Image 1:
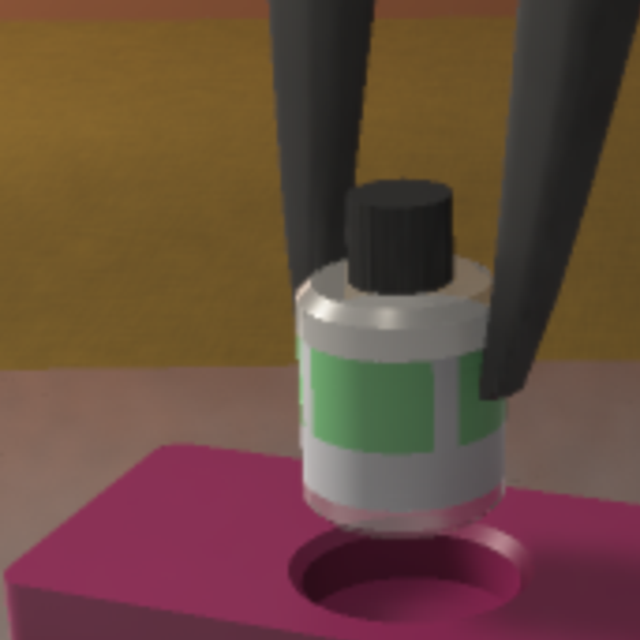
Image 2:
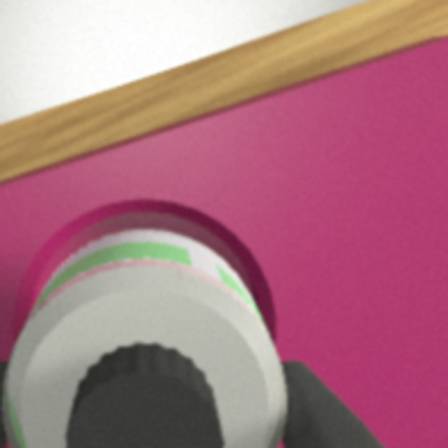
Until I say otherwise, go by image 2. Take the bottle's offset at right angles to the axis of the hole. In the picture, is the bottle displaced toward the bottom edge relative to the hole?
No
